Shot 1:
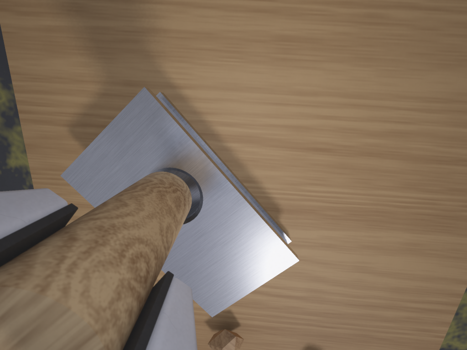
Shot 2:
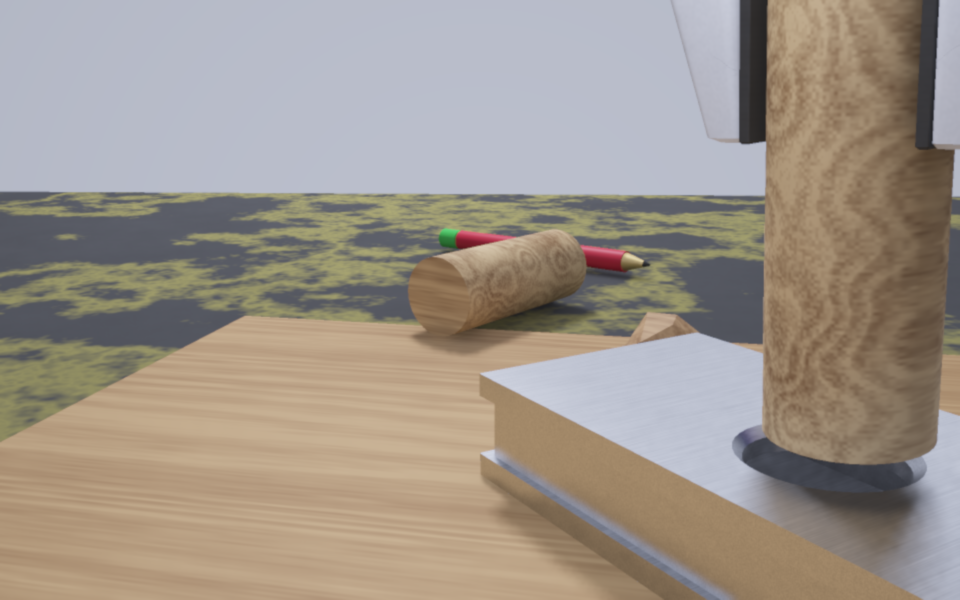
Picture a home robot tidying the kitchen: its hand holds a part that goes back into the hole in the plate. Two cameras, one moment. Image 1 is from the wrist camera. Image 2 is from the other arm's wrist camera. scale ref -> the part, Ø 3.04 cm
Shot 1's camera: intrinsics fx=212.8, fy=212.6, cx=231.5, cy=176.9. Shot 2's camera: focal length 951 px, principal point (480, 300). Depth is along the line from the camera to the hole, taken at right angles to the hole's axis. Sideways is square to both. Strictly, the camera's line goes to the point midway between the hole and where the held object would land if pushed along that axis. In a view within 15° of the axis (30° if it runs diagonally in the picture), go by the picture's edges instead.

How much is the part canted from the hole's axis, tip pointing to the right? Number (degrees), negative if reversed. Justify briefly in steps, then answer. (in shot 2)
Tip at (846, 430)
50 mm back along its center line: (856, 161)
If it were straight, that would be at (870, 160)
The difference has a component of 13.5 px to the left
At about 6.18 px/mm, that's 13.5 / 6.18 = 2.2 mm
Its back end leans asin(2.2 / 50) = 3° that way, so its tip points to the right
=> 3
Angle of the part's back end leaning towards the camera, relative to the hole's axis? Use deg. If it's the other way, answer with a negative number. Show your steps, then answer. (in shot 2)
If it were straight, the part would be seen about 70° from end-on
It's seen about 69° from end-on
Its back end leans 70 - 69 = 1° nearer to the camera, so its tip points further from the camera
=> 1
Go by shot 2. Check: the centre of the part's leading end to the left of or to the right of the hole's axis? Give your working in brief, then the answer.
Tip at (846, 430), hole at (826, 453)
Gap along the axis ≈ 5.1 mm
Pushed straight in, it lands at (844, 456)
Its miss has a component of 18.8 px to the right
Scale that way ≈ 5.69 px/mm
Offset = 18.8 / 5.69 = 3.3 mm
=> Right
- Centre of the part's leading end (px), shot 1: (163, 199)
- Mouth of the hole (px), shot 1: (172, 197)
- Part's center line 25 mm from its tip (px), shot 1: (145, 219)
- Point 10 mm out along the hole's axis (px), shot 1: (166, 204)
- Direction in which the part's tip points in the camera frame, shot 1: [0.00, -0.25, 0.97]
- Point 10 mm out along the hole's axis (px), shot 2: (830, 403)
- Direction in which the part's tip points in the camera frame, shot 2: [0.06, 0.97, 0.24]
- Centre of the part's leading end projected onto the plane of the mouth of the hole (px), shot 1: (166, 195)
